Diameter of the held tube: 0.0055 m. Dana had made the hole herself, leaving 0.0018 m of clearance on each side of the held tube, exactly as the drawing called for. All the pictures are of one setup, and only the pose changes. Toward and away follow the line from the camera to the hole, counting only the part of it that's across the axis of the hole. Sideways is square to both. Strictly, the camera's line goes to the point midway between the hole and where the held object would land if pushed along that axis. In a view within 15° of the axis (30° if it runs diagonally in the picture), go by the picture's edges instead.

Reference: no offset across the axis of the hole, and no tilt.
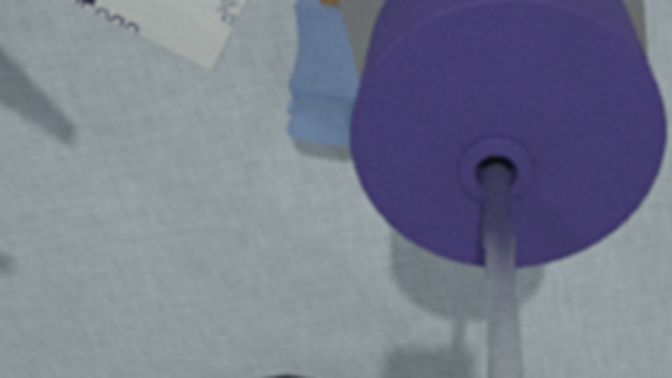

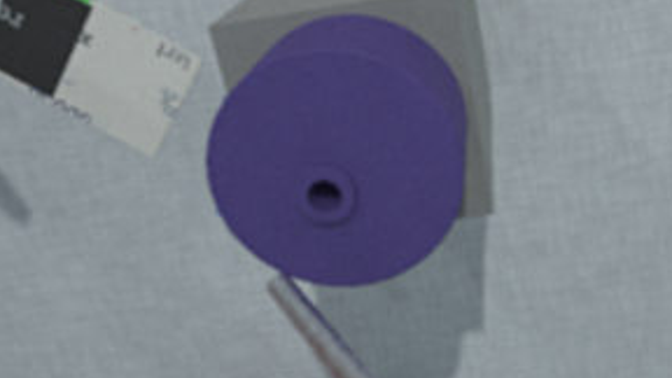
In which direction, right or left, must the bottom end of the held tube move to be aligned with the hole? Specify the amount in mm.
1.2 mm right
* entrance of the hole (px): [324, 196]
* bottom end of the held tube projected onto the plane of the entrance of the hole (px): [319, 196]
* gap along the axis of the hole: 43.6 mm

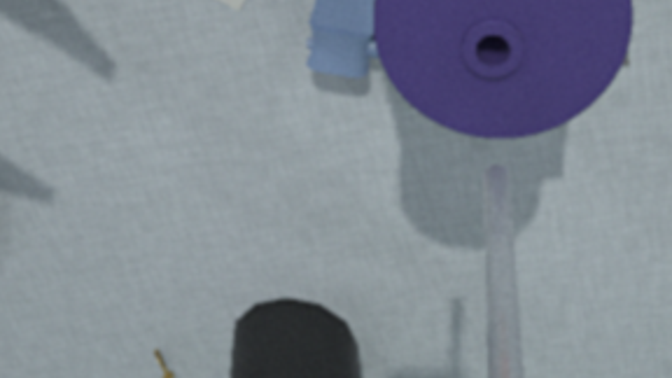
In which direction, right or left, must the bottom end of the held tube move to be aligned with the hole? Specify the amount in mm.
0.6 mm right
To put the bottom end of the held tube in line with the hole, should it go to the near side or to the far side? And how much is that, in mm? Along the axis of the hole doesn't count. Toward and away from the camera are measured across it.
5.3 mm to the near side
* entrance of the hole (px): [493, 50]
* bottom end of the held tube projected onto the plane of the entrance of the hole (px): [491, 69]
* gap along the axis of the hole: 49.2 mm

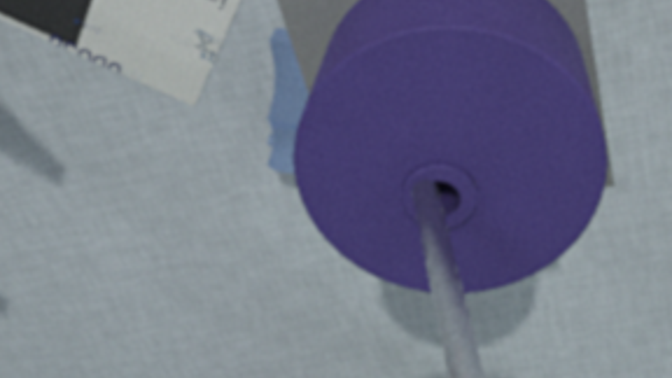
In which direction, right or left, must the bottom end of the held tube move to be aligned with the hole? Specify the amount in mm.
3.2 mm right
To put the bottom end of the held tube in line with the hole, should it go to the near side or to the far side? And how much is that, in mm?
2.1 mm to the far side
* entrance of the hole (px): [439, 198]
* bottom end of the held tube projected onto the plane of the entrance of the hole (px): [425, 189]
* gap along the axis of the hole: 0.6 mm

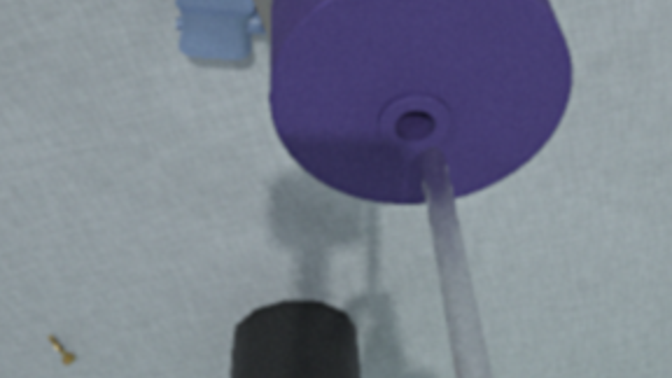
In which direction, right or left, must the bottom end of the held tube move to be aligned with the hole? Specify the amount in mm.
2.3 mm left
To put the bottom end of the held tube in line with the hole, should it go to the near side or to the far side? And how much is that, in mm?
2.9 mm to the far side
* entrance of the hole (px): [415, 126]
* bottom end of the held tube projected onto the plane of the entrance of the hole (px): [423, 114]
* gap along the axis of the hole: 13.8 mm

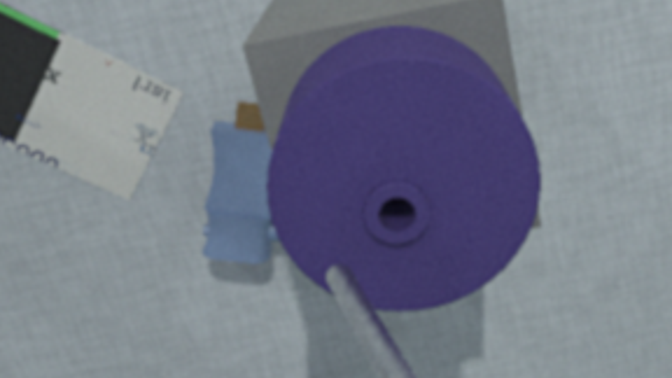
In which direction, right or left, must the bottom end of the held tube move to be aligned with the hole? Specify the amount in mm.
13.1 mm right
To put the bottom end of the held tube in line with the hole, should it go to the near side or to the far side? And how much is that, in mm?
3.1 mm to the near side
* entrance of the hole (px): [397, 214]
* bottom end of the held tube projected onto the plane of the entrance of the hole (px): [342, 227]
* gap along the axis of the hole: 24.6 mm
